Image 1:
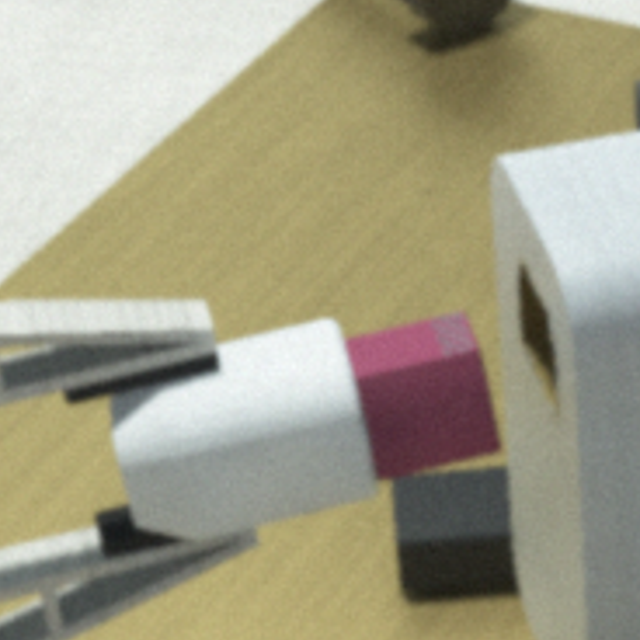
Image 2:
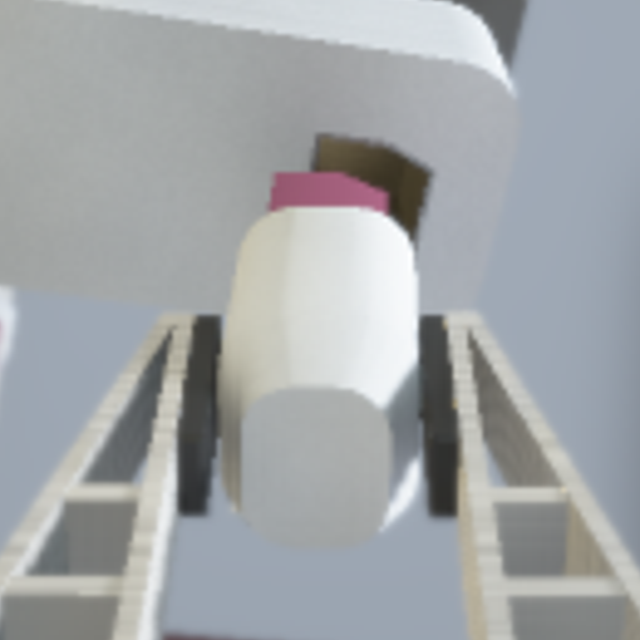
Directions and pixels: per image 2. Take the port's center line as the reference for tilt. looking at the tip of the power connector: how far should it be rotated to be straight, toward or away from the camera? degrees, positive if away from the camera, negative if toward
-4°
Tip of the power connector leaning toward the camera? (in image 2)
No
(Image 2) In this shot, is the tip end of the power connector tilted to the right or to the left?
It's tilted to the right.
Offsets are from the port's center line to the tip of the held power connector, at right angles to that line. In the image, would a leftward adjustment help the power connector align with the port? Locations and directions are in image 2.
No
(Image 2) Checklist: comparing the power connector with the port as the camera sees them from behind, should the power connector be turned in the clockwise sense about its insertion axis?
Yes
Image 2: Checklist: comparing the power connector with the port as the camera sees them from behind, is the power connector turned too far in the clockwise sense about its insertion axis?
No
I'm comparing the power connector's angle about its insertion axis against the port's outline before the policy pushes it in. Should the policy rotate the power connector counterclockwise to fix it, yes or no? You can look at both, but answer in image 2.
No.
